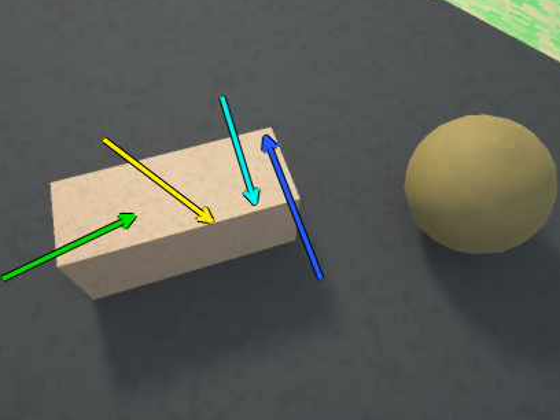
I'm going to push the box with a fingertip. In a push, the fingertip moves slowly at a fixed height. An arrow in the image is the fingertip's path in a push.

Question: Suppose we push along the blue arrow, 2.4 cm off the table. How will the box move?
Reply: It slides, and turns counterclockwise by about 40° (seen from above).
